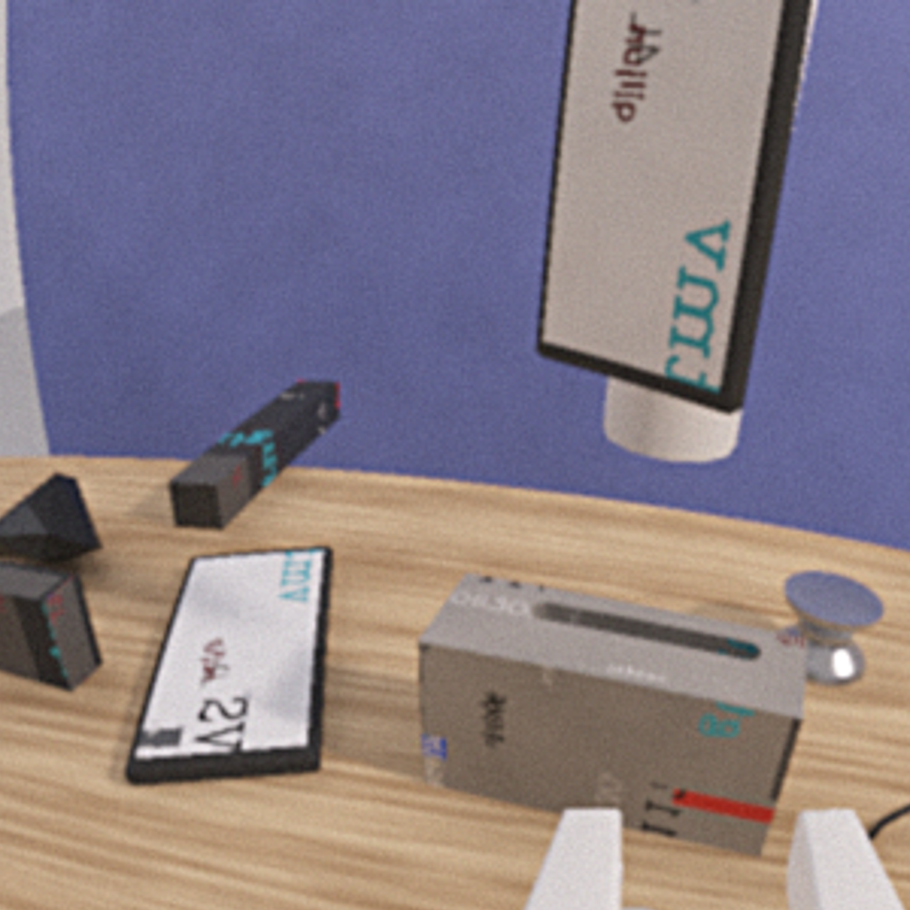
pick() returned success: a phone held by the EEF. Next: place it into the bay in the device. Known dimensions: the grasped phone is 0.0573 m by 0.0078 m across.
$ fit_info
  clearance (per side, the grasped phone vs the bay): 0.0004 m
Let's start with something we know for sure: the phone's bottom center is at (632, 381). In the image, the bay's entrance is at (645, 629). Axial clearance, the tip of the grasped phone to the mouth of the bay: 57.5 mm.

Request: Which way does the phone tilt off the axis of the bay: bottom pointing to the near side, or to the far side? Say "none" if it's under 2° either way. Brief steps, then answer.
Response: If it were straight, the phone would be seen about 73° from end-on
It's seen about 74° from end-on
Its upper end leans 74 - 73 = 1° to the far side, so its bottom points to the near side
=> none
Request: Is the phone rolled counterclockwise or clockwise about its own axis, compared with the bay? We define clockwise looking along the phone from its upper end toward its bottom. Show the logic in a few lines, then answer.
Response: Across its bottom, its midline runs from (545, 355) to (732, 413)
Matched to the bay, that would run from (521, 365) to (747, 402)
So it's rolled about 25° clockwise
=> Clockwise
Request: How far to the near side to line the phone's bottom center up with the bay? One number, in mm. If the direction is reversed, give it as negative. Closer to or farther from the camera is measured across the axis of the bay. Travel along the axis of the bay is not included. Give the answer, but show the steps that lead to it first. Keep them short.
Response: Bottom at (632, 381), bay at (645, 629)
Gap along the axis ≈ 57.5 mm
Pushed straight in, it lands at (608, 589)
Its miss has a component of 35.6 px to the far side
Scale that way ≈ 2.03 px/mm
Offset = 35.6 / 2.03 = 17.5 mm
=> 17.5
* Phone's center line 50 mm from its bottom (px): (660, 172)
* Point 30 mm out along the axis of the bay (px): (661, 521)
